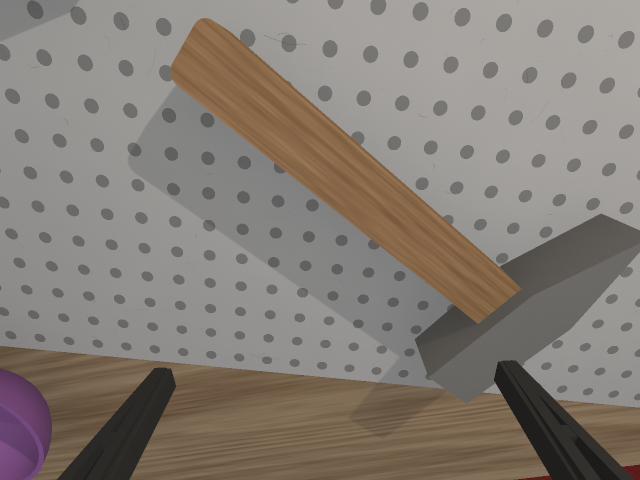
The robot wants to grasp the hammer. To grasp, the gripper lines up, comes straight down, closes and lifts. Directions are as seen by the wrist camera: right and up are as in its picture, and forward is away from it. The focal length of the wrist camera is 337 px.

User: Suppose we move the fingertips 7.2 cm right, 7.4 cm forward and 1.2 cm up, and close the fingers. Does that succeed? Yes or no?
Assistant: No

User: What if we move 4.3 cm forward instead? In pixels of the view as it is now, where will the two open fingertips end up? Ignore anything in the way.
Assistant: (215, 338) and (445, 332)

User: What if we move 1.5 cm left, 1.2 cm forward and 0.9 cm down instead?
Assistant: (146, 389) and (435, 383)
